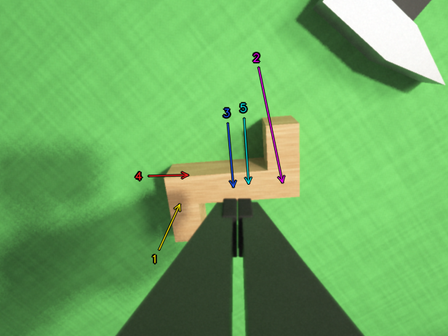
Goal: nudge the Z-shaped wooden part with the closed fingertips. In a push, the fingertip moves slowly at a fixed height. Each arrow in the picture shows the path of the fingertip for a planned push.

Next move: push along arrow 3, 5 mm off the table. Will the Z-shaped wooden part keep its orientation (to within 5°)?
Yes

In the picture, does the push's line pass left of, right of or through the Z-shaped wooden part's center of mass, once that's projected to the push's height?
Through it

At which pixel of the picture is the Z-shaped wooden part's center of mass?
(232, 179)

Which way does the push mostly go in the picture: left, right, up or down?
down

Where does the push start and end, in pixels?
From (227, 123) to (233, 186)
